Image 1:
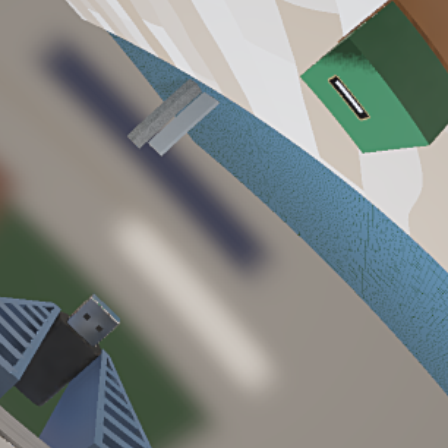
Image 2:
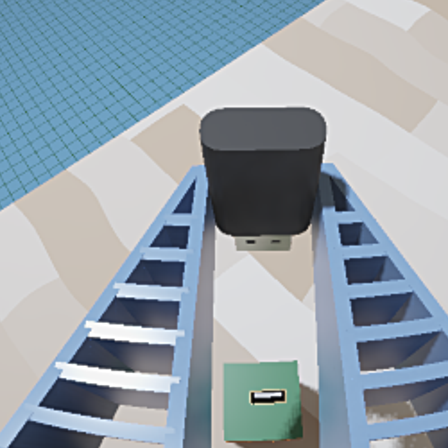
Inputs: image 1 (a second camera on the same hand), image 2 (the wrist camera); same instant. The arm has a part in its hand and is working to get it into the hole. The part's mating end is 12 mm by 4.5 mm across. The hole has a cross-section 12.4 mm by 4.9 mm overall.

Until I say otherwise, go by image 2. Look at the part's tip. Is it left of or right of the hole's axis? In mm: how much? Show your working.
Leading end at (263, 242), hole at (268, 396)
Gap along the axis ≈ 86.3 mm
Pushed straight in, it lands at (263, 332)
Its miss has a component of 4.2 px left
Scale that way ≈ 2.73 px/mm
Offset = 4.2 / 2.73 = 1.5 mm
So: left, 1.5 mm
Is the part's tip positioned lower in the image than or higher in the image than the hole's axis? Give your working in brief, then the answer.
Leading end at (263, 242), hole at (268, 396)
Gap along the axis ≈ 86.3 mm
Pushed straight in, it lands at (263, 332)
Its miss has a component of 64.8 px up in the image
Scale that way ≈ 2.47 px/mm
Offset = 64.8 / 2.47 = 26.2 mm
So: higher
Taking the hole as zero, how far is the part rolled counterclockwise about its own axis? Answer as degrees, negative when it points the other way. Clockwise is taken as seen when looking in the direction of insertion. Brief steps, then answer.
Across its leading end, its midline runs from (235, 242) to (290, 241)
Matched to the hole, that would run from (235, 243) to (290, 241)
So it's rolled about 2° clockwise
So: -2
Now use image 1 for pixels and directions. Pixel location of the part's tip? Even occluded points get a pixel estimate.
(106, 308)
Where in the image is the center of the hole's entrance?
(349, 98)
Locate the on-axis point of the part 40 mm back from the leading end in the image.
(28, 381)
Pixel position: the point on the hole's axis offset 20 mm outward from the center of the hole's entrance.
(293, 149)
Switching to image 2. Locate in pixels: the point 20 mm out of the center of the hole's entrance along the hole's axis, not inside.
(268, 391)
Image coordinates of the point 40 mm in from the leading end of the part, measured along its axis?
(263, 138)
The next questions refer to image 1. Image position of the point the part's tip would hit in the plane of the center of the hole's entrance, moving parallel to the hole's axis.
(312, 117)
